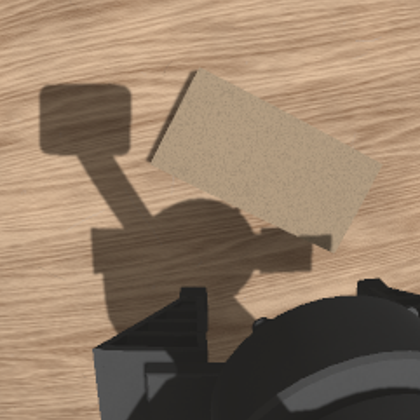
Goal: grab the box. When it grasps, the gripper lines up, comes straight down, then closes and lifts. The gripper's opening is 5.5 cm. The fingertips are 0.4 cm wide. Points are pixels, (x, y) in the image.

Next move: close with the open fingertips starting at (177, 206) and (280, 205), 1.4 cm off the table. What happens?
A finger hits the box on the way in.
